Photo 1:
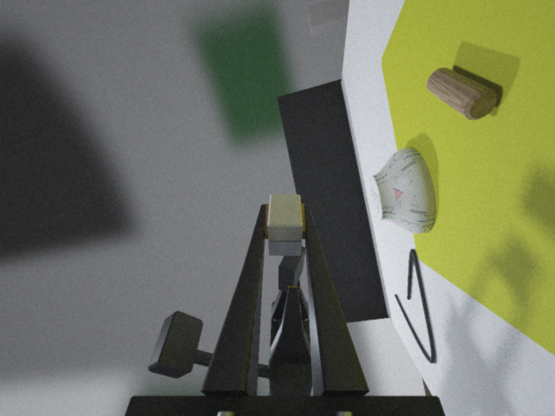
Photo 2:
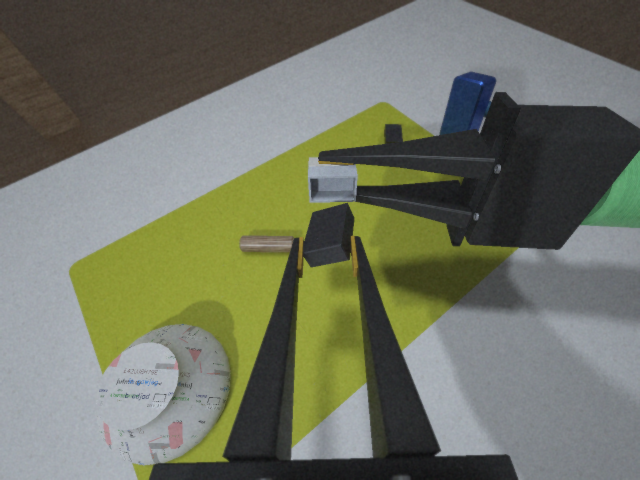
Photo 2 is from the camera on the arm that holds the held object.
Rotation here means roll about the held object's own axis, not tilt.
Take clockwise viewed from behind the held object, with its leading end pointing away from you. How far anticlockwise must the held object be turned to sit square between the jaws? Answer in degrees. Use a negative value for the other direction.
-23
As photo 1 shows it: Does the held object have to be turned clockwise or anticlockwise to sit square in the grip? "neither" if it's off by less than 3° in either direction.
anticlockwise
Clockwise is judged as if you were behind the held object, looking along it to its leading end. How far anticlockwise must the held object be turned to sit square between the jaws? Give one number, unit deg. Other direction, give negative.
-23
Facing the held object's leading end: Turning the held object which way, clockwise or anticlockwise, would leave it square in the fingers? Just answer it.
anticlockwise
